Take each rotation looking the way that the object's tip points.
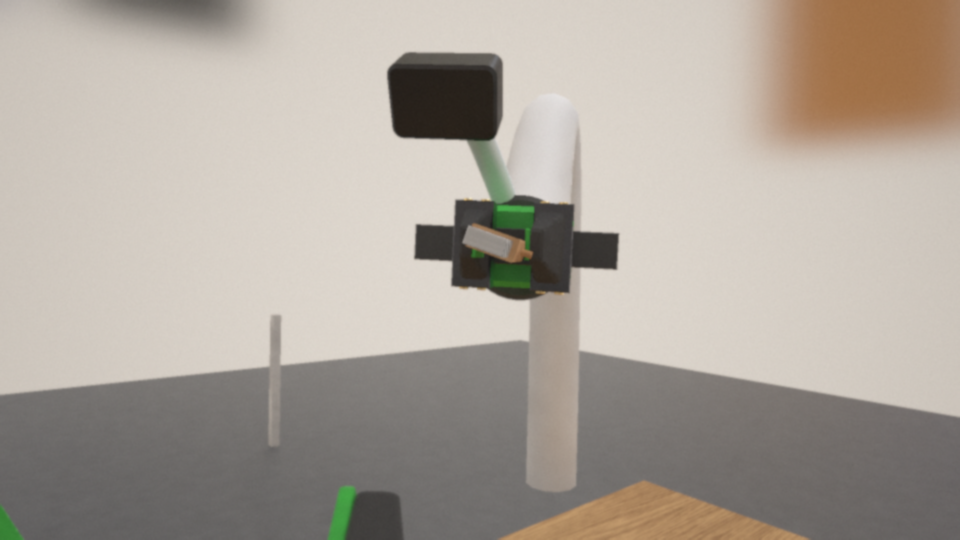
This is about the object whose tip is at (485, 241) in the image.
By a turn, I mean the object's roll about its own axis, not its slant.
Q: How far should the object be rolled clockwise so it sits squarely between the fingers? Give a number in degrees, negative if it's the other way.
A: 17
